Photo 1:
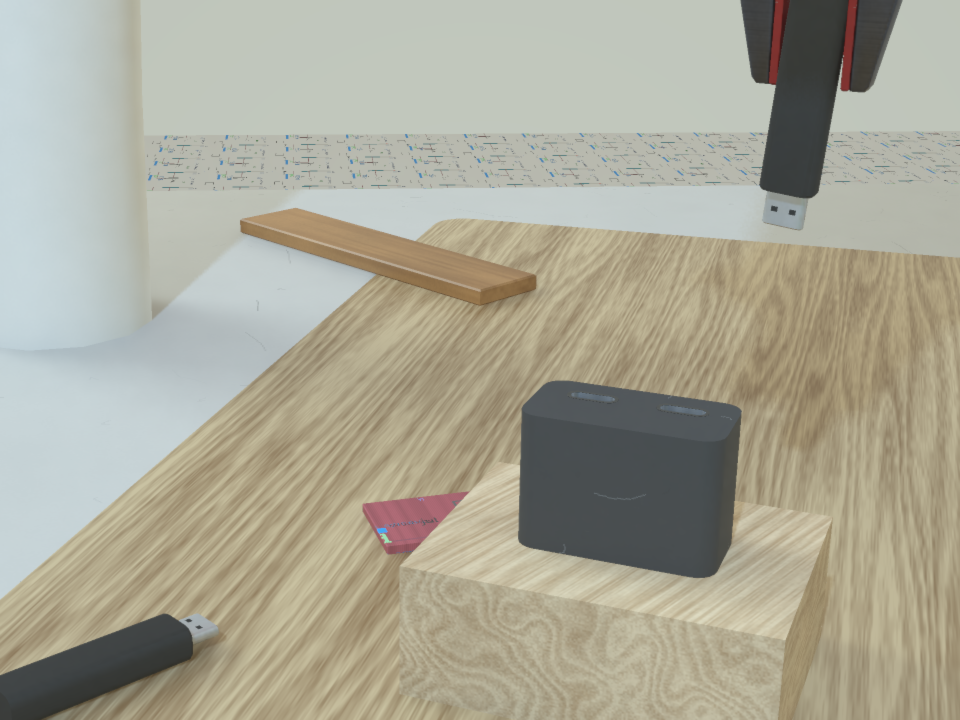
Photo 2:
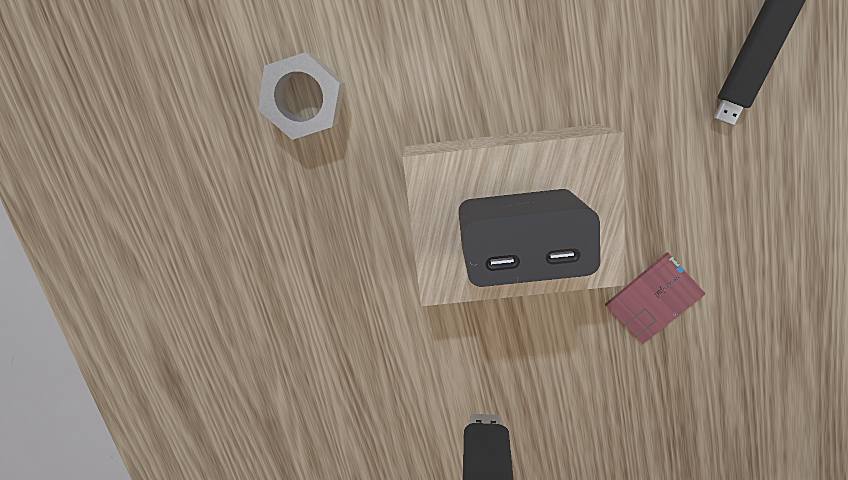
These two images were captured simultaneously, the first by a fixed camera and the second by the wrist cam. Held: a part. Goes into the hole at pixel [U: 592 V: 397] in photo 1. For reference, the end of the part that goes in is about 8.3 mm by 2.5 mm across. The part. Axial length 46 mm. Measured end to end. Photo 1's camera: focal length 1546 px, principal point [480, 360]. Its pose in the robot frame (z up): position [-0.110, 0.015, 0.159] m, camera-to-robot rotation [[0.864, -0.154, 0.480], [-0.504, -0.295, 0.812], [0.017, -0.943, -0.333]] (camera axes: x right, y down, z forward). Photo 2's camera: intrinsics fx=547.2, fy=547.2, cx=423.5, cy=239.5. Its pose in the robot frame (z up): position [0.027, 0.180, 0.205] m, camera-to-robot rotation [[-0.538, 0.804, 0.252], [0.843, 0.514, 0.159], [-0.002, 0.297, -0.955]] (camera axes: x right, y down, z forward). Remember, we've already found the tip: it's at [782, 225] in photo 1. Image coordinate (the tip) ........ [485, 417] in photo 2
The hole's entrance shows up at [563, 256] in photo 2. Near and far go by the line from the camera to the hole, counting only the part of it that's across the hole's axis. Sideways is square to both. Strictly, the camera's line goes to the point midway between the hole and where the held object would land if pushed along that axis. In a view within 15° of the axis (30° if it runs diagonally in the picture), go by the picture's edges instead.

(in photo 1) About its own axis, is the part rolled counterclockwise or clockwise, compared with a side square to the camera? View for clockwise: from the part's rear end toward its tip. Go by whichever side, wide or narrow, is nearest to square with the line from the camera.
Clockwise
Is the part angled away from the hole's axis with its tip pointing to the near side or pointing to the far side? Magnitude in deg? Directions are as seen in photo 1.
Far side, 1°
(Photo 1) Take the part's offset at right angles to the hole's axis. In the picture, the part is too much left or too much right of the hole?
Too much right
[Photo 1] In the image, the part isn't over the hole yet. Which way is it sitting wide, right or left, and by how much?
Right, 34.2 mm
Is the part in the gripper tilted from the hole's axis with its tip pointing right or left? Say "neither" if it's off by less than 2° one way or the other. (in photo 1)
Left
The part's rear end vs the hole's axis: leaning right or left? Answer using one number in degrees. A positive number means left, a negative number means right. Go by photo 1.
-5
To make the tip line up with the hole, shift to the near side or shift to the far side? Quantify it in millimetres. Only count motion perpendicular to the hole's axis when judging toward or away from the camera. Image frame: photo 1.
Near side, 24.3 mm
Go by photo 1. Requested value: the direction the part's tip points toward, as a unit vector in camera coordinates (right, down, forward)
[-0.10, 0.93, 0.35]
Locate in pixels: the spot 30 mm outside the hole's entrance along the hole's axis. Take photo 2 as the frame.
[593, 297]
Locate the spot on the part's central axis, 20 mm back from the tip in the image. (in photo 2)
[487, 473]
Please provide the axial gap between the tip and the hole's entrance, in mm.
29.4 mm
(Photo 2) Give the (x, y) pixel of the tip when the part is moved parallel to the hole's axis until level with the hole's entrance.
[475, 360]
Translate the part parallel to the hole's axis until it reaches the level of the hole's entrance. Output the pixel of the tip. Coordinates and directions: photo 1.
[770, 366]
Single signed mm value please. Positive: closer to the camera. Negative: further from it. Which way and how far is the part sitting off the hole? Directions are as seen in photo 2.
-22.3
